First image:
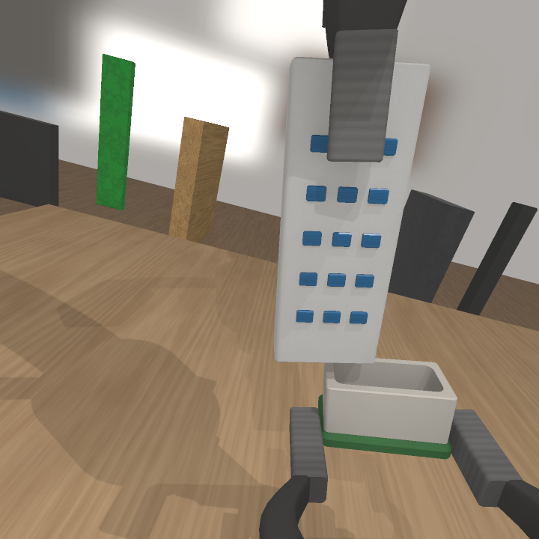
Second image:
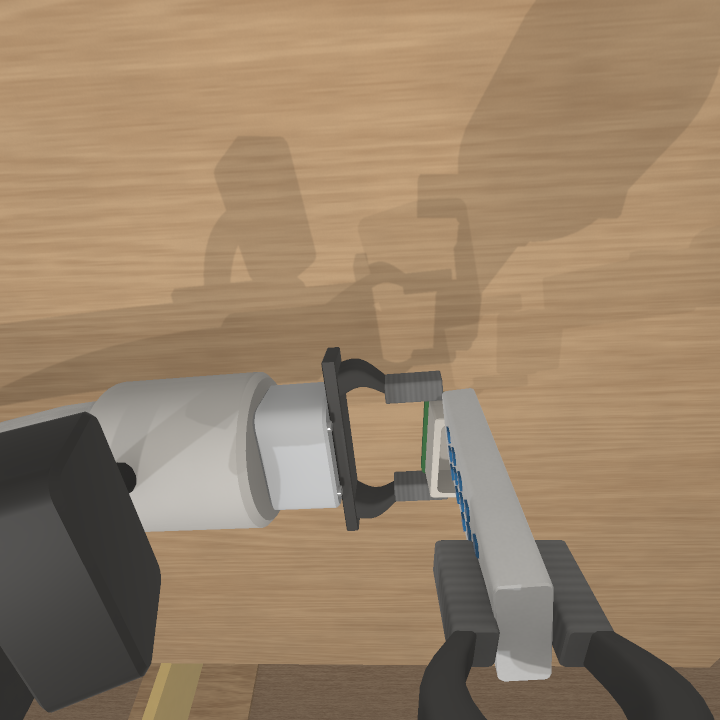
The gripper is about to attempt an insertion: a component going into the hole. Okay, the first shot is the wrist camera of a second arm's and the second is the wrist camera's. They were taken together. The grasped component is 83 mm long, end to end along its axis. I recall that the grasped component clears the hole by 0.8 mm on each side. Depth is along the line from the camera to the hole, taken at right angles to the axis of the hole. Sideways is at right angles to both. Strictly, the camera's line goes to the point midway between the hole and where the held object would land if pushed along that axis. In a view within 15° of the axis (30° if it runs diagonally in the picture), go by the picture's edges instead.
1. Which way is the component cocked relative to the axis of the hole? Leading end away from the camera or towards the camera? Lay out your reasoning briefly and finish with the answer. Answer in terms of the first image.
Leading end at (322,352)
50 mm back along its center line: (340,202)
If it were straight, that would be at (331,201)
The difference has a component of 0.8 px towards the camera
At about 0.57 px/mm, that's 0.8 / 0.57 = 1.4 mm
Its tail end leans asin(1.4 / 50) = 2° that way, so its leading end points away from the camera
Final answer: away

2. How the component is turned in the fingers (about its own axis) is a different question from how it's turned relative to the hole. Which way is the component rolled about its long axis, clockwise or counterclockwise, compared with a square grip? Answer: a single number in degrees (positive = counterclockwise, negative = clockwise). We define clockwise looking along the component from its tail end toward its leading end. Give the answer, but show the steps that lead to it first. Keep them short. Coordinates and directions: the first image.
Across its leading end, its midline runs from (275,351) to (368,353)
Square in the fingers, that would run from (275,346) to (370,357)
So it's rolled about 9° counterclockwise
Final answer: 9

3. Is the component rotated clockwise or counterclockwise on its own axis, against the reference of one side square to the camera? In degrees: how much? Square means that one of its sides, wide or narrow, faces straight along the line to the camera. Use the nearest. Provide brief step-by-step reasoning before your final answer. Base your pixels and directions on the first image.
Across its leading end, its midline runs from (275,351) to (368,353)
Square to the camera, that would run from (276,344) to (370,360)
So it's rolled about 14° counterclockwise
Final answer: counterclockwise, 14°

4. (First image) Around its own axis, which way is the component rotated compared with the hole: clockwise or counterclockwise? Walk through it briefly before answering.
Across its leading end, its midline runs from (275,351) to (368,353)
Matched to the hole, that would run from (275,346) to (370,357)
So it's rolled about 9° counterclockwise
Final answer: counterclockwise

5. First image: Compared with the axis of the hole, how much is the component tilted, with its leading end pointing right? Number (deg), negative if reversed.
-3

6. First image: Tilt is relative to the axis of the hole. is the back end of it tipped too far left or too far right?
right

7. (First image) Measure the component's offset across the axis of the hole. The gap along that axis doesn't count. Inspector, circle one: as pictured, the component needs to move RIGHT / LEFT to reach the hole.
Right
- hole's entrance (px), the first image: (385,374)
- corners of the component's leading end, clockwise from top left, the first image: (274,341), (363,343), (374,363), (275,361)
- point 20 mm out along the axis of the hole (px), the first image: (392,321)
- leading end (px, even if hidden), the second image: (460,425)
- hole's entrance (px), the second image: (455,460)
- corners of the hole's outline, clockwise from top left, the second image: (441,425), (475,425), (468,492), (436,492)
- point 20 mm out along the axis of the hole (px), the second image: (465,490)
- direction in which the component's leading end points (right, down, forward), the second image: [0.04, -0.42, 0.91]
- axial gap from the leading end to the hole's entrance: 7.5 mm
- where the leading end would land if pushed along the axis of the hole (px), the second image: (456,415)
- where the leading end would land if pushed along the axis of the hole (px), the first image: (321,371)

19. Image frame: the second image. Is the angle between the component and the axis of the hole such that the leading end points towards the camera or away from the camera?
towards

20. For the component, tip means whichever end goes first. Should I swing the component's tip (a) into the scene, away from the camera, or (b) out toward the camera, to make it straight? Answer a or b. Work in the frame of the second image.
a
